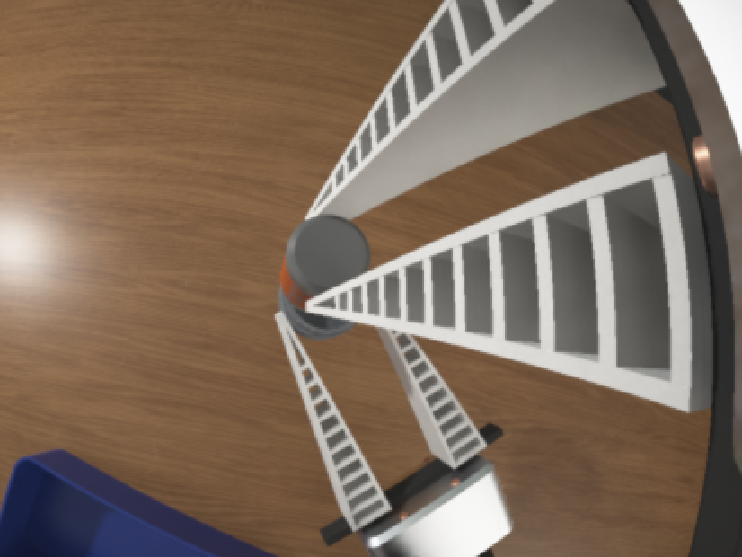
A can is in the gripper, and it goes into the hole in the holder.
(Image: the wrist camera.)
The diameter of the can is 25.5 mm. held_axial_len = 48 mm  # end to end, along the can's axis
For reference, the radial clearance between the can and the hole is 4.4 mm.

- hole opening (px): [327, 292]
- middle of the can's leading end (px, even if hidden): [311, 282]
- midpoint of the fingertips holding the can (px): [318, 264]
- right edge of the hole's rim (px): [363, 293]
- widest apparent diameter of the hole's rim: 75 px
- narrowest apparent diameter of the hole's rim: 72 px
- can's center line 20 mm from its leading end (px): [318, 271]
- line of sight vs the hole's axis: 14°

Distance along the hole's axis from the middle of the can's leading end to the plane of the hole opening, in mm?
Hard to tell from nearly end-on: roughly 19 to 40 mm. A side view would settle it.
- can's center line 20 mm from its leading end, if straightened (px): [319, 272]
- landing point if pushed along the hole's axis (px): [304, 290]

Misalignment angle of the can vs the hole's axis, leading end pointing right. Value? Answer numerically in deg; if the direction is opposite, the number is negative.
+2
